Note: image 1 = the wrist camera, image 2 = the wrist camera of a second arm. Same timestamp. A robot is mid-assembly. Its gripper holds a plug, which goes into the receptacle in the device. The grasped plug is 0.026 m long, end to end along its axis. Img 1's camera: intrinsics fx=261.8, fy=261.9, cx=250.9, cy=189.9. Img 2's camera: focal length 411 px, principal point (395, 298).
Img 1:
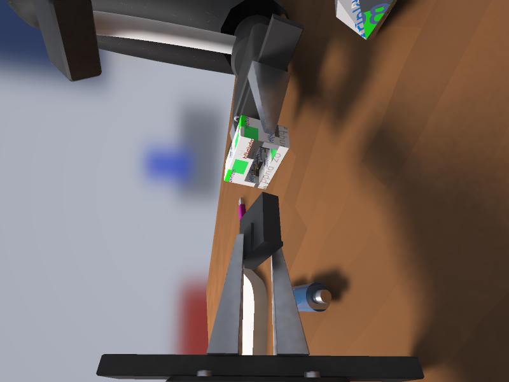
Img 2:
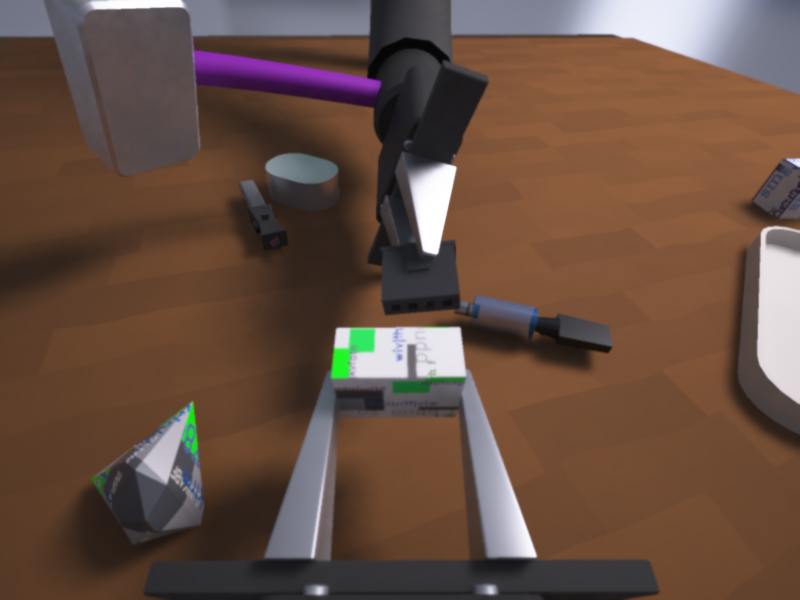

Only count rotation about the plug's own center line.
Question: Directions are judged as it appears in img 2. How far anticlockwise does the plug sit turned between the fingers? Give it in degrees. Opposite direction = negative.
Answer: 25.9
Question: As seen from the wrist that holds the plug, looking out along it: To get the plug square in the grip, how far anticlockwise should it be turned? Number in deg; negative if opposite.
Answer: 25.9
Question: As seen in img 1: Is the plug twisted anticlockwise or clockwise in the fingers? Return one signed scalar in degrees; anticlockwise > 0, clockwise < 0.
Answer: -25.9
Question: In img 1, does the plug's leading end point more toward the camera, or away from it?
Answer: away
